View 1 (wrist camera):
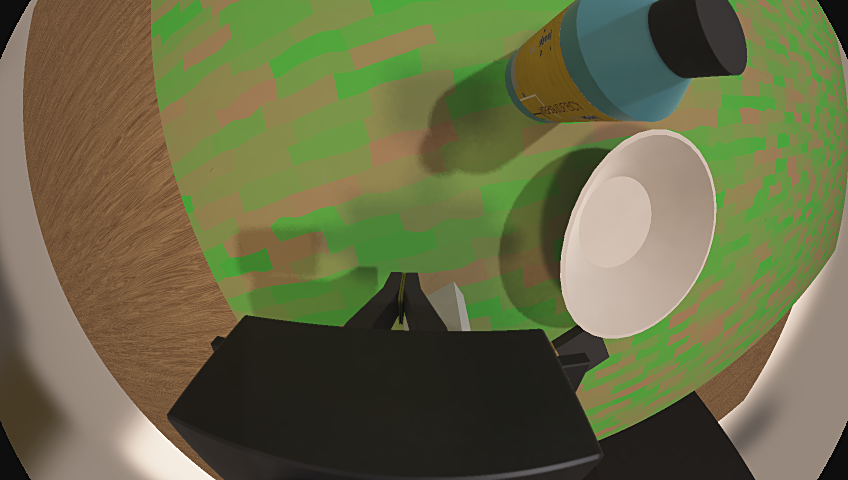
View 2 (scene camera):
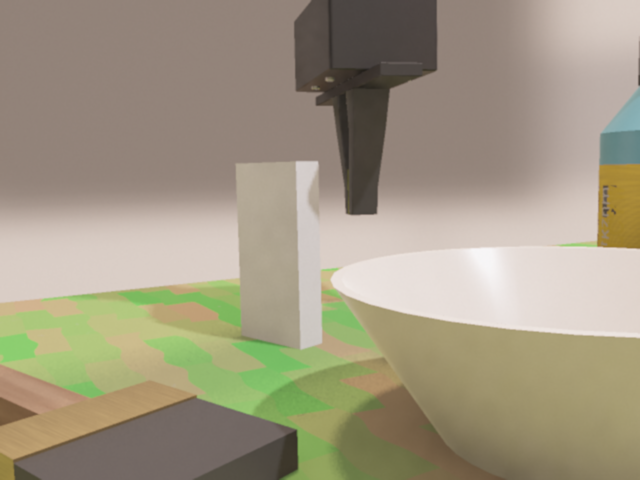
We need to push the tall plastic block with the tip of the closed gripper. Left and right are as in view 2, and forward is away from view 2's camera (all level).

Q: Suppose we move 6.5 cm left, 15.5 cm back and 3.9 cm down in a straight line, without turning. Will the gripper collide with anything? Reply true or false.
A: true
